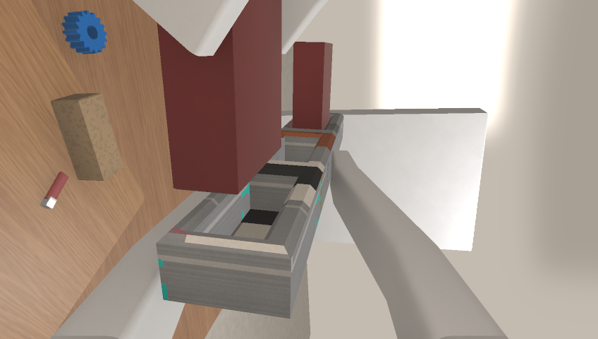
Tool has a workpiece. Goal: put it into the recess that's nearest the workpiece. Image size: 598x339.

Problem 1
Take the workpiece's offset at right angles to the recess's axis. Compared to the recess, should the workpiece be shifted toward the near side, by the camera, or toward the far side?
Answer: Toward the near side, 2 mm.
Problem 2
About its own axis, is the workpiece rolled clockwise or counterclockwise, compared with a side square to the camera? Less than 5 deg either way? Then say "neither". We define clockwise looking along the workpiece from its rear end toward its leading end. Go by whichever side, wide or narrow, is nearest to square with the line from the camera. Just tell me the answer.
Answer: clockwise
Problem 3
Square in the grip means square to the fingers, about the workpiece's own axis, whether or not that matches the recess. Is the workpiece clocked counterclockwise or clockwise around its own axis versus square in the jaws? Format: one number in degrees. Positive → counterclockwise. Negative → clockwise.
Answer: 4
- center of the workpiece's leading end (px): (237, 165)
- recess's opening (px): (254, 194)
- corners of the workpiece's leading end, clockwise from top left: (176, 189), (237, 145), (279, 148), (237, 194)
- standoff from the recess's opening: 10 mm
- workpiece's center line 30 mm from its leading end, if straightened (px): (233, 70)
